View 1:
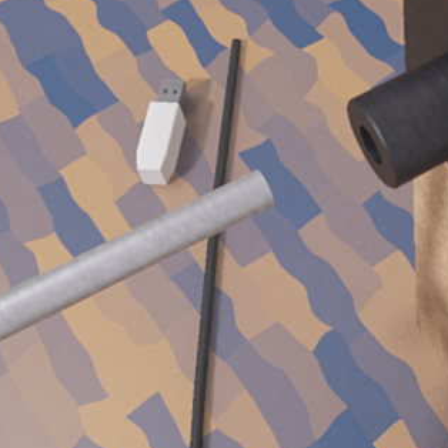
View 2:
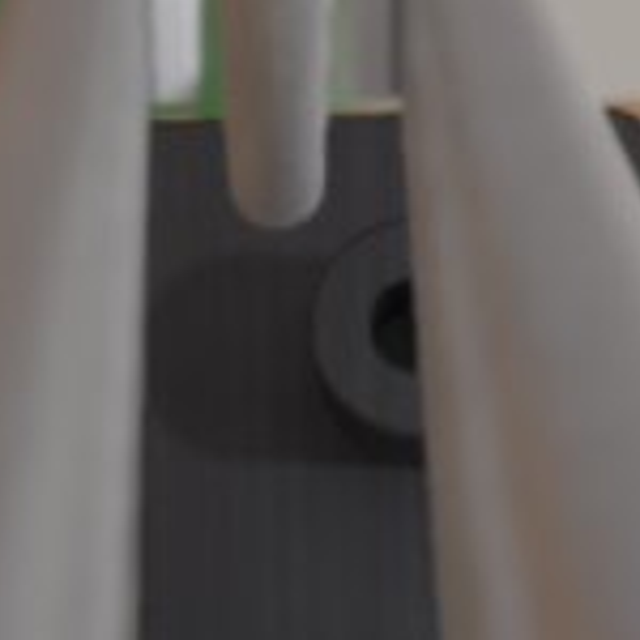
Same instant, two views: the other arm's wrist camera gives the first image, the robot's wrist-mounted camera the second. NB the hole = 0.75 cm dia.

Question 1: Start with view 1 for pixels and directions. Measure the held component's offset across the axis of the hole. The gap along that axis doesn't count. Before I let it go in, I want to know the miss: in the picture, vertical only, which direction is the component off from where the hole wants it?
Up
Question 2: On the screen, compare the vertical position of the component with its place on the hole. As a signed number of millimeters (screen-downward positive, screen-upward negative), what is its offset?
-2 mm
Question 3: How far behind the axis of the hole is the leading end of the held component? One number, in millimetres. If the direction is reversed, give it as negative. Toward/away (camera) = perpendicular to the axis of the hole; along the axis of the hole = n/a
12
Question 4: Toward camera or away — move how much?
12 mm toward the camera.
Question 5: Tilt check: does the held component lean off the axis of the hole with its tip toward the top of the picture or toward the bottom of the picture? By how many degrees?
1 degree down
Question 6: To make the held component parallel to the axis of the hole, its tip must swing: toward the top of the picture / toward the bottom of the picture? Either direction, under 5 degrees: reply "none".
none
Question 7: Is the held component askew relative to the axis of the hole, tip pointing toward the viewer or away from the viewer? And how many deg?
2 degrees away
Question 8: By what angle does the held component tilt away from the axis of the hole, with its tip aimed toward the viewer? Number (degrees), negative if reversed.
-2
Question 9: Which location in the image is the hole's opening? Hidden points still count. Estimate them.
(370, 145)
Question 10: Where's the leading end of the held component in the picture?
(265, 187)
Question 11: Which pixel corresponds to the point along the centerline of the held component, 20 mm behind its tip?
(158, 239)
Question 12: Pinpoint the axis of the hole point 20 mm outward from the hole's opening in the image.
(263, 200)
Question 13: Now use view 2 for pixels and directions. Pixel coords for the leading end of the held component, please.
(276, 182)
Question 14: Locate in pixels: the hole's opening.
(416, 325)
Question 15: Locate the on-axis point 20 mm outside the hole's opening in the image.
(413, 276)
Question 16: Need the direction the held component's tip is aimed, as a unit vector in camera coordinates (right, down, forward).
[0.04, 0.35, 0.93]
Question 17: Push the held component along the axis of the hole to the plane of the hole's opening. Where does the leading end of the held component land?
(287, 230)
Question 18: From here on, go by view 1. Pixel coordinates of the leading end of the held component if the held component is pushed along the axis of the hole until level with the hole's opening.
(351, 143)
